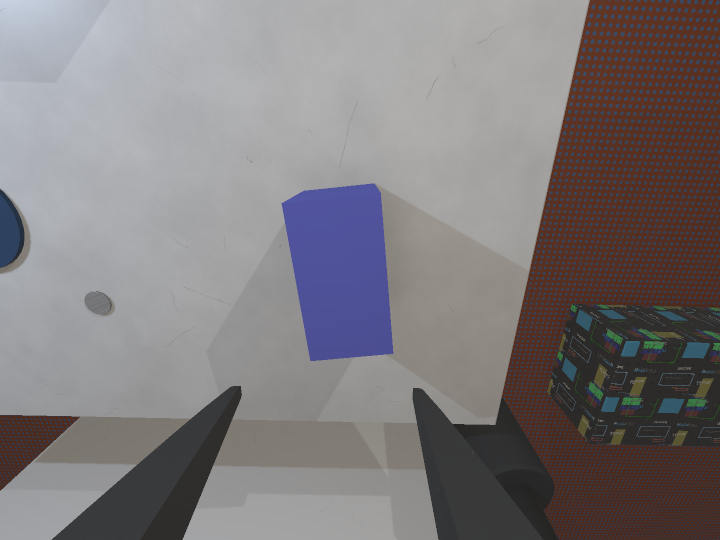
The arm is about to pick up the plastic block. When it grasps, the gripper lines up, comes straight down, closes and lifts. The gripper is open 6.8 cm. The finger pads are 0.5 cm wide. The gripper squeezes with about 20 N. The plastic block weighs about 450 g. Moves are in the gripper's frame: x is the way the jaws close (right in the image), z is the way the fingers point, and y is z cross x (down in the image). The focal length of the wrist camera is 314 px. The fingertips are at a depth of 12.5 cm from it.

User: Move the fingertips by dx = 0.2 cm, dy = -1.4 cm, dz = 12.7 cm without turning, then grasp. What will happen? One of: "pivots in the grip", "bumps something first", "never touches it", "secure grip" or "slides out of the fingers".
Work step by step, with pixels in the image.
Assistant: Open fingertips: (300, 259) and (390, 261)
Their height above the table: 3.6 cm
Way in: clear.
The fingers overlap it by 4.2 cm from their tips.
Width at the pads: 6.0 cm
Once gripped, the pads press on it about 5° from head-on.
Weight: about 450 g
Center of mass: (344, 265), 0.5 cm horizontally from the middle of where it's gripped
The pads can hold that.
Answer: secure grip

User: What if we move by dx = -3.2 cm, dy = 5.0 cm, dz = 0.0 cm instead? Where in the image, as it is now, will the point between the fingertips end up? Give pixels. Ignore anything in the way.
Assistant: (257, 480)

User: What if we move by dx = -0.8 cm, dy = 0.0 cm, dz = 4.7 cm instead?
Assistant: (321, 329)
